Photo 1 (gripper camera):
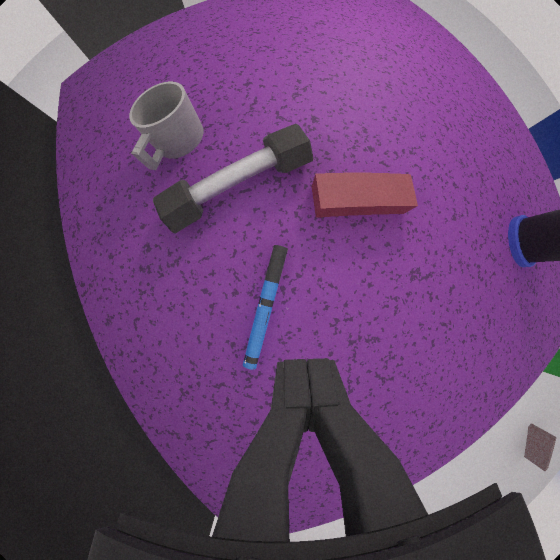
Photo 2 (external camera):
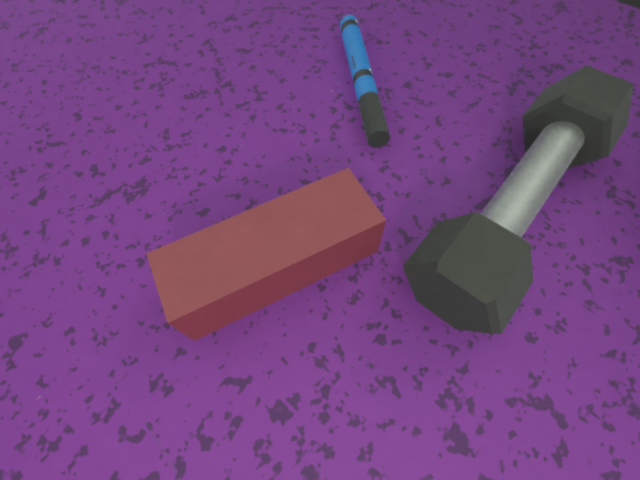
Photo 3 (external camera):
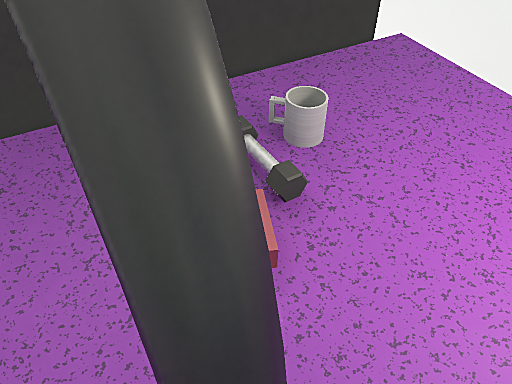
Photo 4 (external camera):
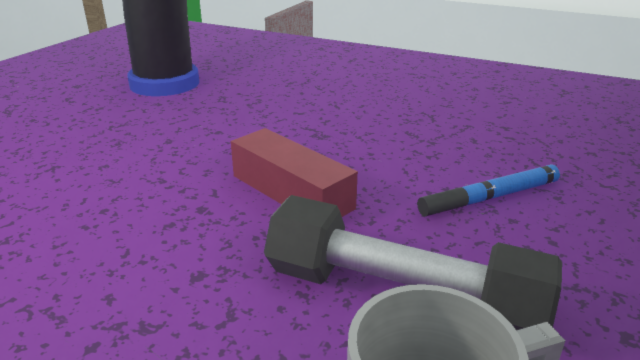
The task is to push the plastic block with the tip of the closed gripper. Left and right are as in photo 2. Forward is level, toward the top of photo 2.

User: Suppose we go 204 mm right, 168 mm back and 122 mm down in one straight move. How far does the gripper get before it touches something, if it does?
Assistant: About 260 mm
